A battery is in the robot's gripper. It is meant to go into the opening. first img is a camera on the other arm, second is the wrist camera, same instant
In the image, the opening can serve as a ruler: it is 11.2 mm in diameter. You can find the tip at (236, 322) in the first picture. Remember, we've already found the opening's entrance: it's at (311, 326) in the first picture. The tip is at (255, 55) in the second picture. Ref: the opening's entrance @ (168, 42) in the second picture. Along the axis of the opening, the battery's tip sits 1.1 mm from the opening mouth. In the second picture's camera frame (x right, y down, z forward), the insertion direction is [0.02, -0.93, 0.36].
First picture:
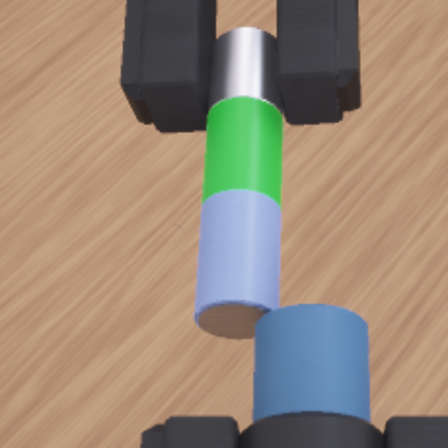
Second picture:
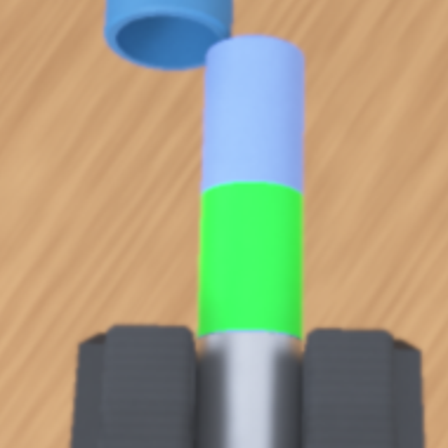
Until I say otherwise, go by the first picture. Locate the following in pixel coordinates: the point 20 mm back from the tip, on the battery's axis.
(242, 188)
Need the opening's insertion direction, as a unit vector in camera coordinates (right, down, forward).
[0.00, 0.91, -0.42]
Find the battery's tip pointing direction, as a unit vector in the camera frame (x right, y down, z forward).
[0.00, 0.89, -0.47]
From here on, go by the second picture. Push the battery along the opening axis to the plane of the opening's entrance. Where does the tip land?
(255, 46)
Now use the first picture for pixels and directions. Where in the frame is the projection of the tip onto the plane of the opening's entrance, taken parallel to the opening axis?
(236, 330)
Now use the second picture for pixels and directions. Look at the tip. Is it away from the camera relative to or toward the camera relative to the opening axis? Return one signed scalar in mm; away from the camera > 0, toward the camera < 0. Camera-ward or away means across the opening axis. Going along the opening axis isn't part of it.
0.0
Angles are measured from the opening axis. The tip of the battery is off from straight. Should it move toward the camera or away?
away
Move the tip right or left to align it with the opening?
Left
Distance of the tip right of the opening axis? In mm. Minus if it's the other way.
+9.4
